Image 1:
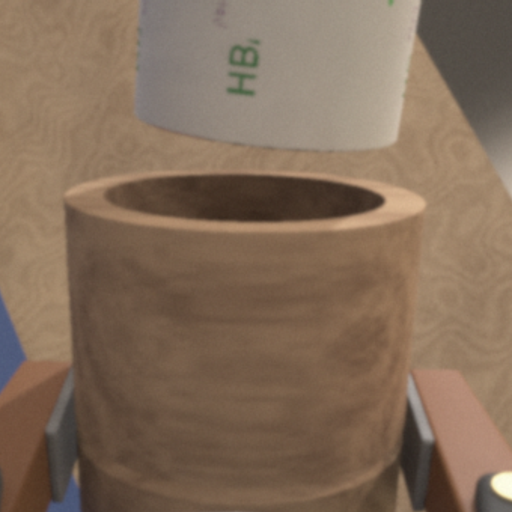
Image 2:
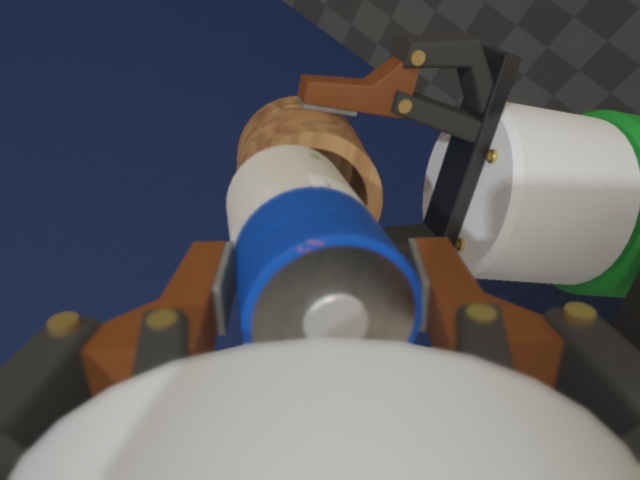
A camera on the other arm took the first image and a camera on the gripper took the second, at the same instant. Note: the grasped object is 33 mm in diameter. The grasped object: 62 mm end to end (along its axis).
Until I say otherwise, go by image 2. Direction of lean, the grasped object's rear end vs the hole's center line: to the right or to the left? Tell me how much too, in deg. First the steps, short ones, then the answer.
Tip at x=287, y=203
50 mm back along its center line: x=323, y=291
If it were straight, that would be at x=302, y=307
The difference has a component of 23.1 px to the right
At about 5.15 px/mm, that's 23.1 / 5.15 = 4.5 mm
Its rear end leans asin(4.5 / 50) = 5° that way, so its tip points to the left
Answer: 5 deg right
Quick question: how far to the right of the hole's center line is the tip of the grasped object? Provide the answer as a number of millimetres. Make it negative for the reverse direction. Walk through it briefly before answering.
Tip at x=287, y=203, hole at x=309, y=204
Gap along the axis ≈ 7.4 mm
Pushed straight in, it lands at x=285, y=193
Its miss has a component of 21.5 px to the left
Scale that way ≈ 3.48 px/mm
Offset = 21.5 / 3.48 = 6.2 mm
Answer: -6.2
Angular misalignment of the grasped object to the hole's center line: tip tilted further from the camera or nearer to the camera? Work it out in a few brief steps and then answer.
Tip at x=287, y=203
50 mm back along its center line: x=323, y=291
If it were straight, that would be at x=302, y=307
The difference has a component of 10.5 px nearer to the camera
At about 4.28 px/mm, that's 10.5 / 4.28 = 2.5 mm
Its rear end leans asin(2.5 / 50) = 3° that way, so its tip points further from the camera
Answer: further
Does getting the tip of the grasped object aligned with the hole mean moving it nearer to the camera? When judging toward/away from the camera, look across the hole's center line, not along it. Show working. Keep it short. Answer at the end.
Image 2: tip at x=287, y=203, hole at x=309, y=204
Image 1: tip at x=264, y=126, hole at x=244, y=194
Let g be the gap along the axis, d the offset away from image 2's camera, and s the offset to the right in image 2
s ≈ -6.2 mm
In image 2 it looks -1.7 mm out along the axis: 0.42 g + 0.91 d + 0.04 s = -1.7
In image 1 it looks 8.6 mm out along the axis: 0.99 g - 0.06 d - 0.16 s = 8.6
Solving: g = 7.4 mm, d = -5.0 mm
Answer: no
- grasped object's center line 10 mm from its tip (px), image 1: x=273, y=42
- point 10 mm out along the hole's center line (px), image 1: x=246, y=108
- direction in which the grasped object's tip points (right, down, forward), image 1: [-0.09, 0.91, 0.41]
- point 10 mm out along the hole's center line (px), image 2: x=313, y=219
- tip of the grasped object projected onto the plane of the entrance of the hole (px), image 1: x=263, y=185
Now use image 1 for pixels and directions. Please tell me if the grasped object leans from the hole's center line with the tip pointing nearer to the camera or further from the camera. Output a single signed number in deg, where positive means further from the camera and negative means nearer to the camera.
+4
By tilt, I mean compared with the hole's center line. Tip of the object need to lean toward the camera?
Yes
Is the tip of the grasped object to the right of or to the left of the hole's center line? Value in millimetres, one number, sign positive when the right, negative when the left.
+2.3
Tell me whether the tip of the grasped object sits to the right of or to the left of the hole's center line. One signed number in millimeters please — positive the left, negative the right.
-2.3
